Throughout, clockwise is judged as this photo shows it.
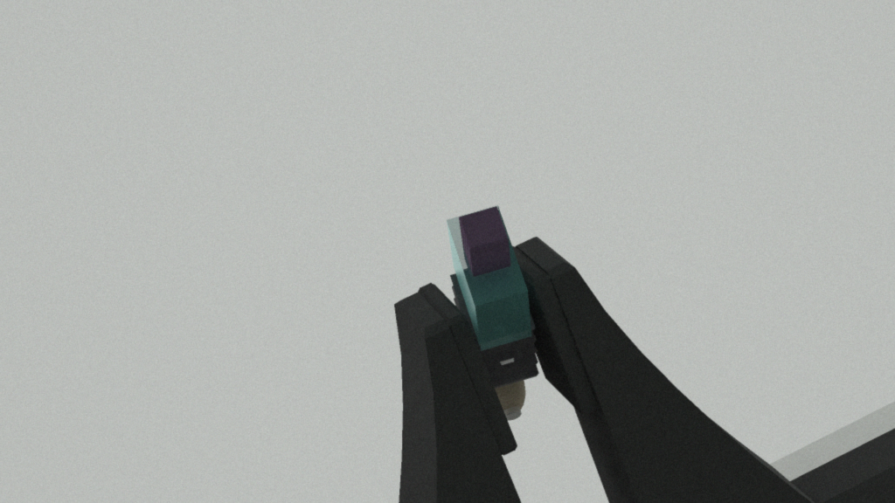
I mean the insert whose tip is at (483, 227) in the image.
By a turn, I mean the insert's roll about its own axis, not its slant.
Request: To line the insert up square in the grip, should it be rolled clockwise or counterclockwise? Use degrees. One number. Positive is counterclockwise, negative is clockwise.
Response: 10

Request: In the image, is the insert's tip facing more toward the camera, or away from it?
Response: toward
